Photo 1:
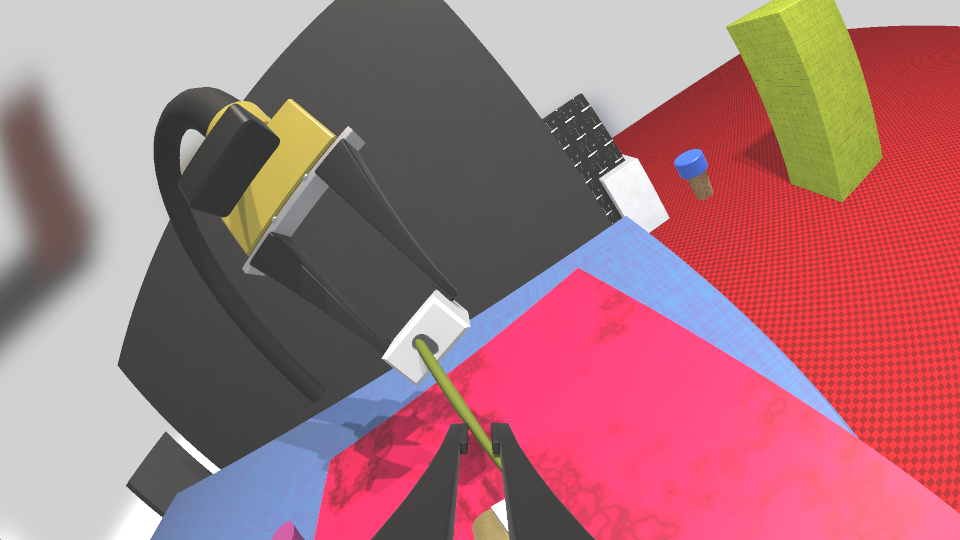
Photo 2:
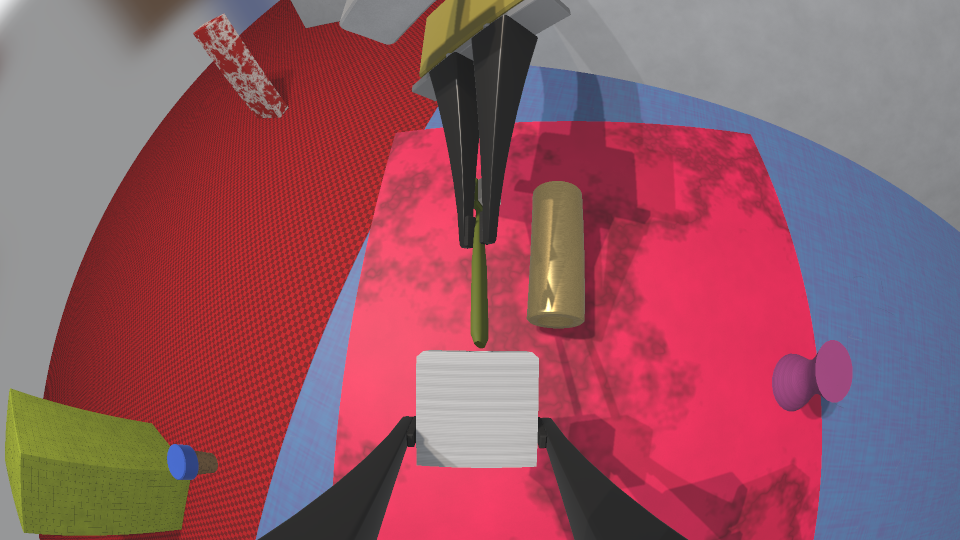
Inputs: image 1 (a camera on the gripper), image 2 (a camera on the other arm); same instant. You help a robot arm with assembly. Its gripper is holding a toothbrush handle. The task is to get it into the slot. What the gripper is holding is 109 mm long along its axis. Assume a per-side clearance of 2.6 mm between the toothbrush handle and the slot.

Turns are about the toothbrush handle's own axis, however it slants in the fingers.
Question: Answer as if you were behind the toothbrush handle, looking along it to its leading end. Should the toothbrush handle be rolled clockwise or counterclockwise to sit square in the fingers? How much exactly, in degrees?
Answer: Clockwise, 9°
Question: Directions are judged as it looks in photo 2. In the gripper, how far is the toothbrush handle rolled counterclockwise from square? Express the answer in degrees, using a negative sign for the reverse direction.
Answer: -9
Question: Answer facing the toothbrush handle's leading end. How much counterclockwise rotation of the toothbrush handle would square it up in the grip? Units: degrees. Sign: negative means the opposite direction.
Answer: +9
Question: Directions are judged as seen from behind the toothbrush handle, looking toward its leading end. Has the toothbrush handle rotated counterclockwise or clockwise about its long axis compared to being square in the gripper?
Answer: Counterclockwise
